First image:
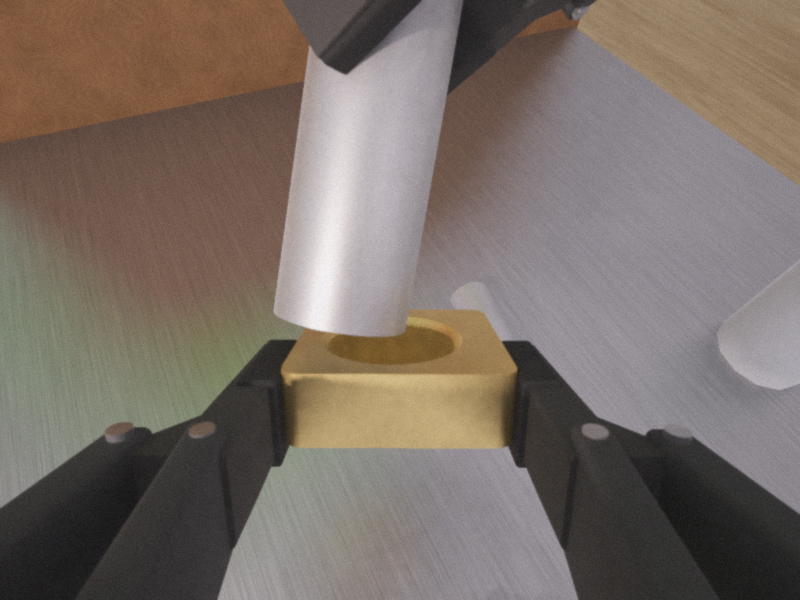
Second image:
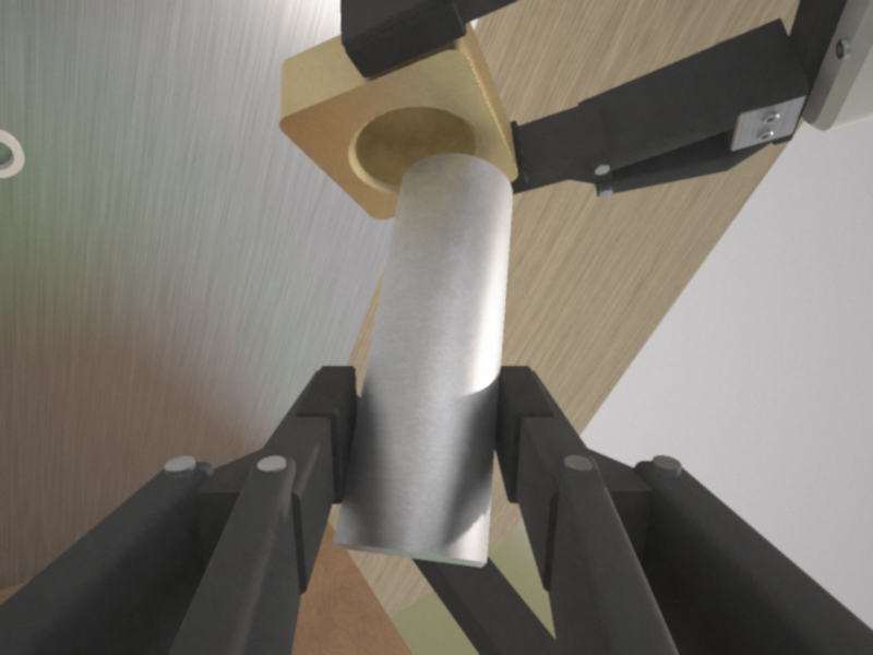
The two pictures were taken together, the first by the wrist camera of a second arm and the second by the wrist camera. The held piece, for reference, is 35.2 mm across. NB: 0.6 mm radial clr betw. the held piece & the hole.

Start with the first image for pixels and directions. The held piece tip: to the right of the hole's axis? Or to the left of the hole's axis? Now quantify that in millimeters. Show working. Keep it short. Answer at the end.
Tip at [340, 319], hole at [391, 336]
Gap along the axis ≈ 7.5 mm
Pushed straight in, it lands at [341, 345]
Its miss has a component of 50.0 px to the left
Scale that way ≈ 3.57 px/mm
Offset = 50.0 / 3.57 = 14.0 mm
=> left, 14.0 mm

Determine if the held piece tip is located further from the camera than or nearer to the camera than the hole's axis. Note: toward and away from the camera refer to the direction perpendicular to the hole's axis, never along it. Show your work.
The first image: tip at [340, 319], hole at [391, 336]
The second image: tip at [456, 194], hole at [416, 157]
Let g be the gap along the axis, d the offset away from the first image's camera, and s the offset to the right in the first image
s ≈ -14.0 mm
In the first image it looks 4.7 mm out along the axis: 0.94 g + 0.34 d + 0.02 s = 4.7
In the second image it looks 11.7 mm across the axis (right is positive): -0.9 d - 0.44 s = 11.7
Solving: g = 7.5 mm, d = -6.2 mm
=> nearer

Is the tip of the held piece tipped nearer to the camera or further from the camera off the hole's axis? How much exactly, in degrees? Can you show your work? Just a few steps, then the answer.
If it were straight, the held piece would be seen about 72° from end-on
It's seen about 79° from end-on
Its rear end leans 79 - 72 = 7° further from the camera, so its tip points nearer to the camera
=> nearer, 7°
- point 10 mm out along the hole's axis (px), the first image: [391, 303]
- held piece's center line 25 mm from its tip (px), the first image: [355, 226]
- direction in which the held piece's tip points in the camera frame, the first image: [-0.17, 0.98, 0.13]
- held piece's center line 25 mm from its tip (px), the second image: [447, 261]
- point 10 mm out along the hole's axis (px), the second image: [418, 185]
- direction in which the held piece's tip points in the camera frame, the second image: [0.12, -0.90, 0.41]
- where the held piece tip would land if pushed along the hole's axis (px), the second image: [454, 174]
